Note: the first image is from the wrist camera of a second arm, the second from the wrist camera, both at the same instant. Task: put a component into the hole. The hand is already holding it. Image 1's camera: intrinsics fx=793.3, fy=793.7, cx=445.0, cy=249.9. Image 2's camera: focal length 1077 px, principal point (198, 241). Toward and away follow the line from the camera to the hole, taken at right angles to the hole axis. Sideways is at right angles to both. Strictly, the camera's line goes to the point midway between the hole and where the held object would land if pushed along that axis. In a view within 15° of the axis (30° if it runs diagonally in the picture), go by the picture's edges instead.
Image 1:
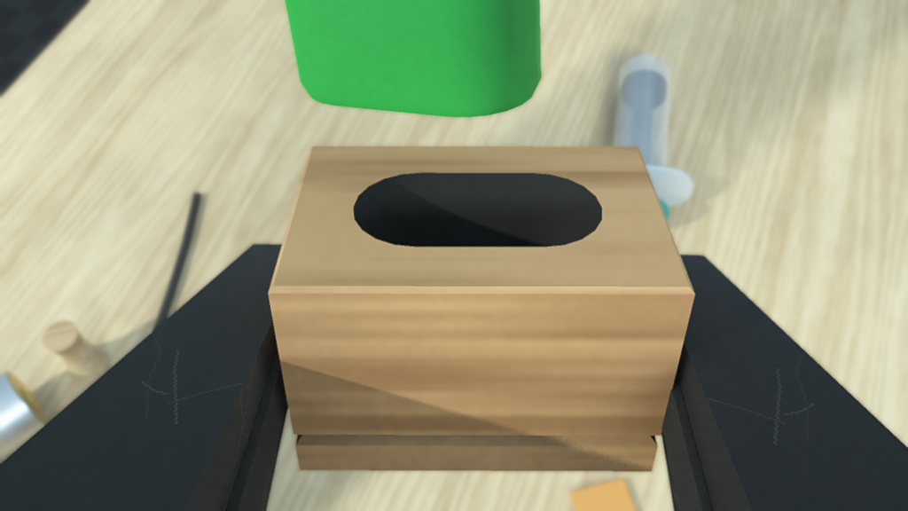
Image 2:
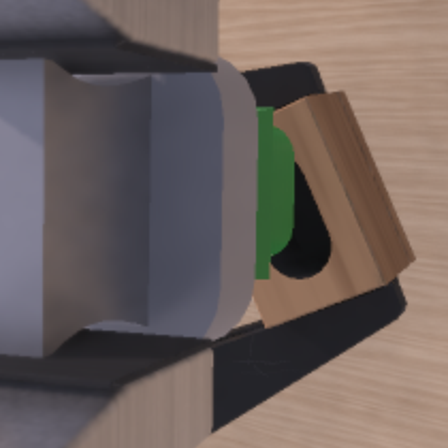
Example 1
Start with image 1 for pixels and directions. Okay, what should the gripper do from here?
Tilt the component's tail end 5° to the right and 5° toward the viewer, pivoting on its tip. Turn it 24° anticlockwise, as seen from its tail end. Move the component 5.2 mm to the right and 2.3 mm toward the viewer. Then push it straight in.
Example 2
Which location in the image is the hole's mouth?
(477, 207)
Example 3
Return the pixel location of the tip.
(418, 88)
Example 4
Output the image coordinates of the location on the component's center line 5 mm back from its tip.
(412, 29)
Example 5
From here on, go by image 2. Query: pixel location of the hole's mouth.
(285, 216)
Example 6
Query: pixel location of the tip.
(262, 190)
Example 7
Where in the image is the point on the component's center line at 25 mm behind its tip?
(207, 194)
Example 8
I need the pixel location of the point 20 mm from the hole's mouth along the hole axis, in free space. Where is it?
(242, 235)
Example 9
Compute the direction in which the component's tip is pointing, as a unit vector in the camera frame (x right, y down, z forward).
[0.36, -0.06, 0.93]
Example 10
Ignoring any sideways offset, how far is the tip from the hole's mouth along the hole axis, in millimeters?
10.6 mm
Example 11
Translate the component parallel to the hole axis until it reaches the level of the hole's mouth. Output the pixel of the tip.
(284, 182)
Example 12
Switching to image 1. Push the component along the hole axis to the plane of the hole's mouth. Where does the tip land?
(420, 193)
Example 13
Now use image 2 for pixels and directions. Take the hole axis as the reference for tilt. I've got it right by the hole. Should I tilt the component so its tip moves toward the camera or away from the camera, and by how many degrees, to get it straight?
Tip toward the camera, 5°
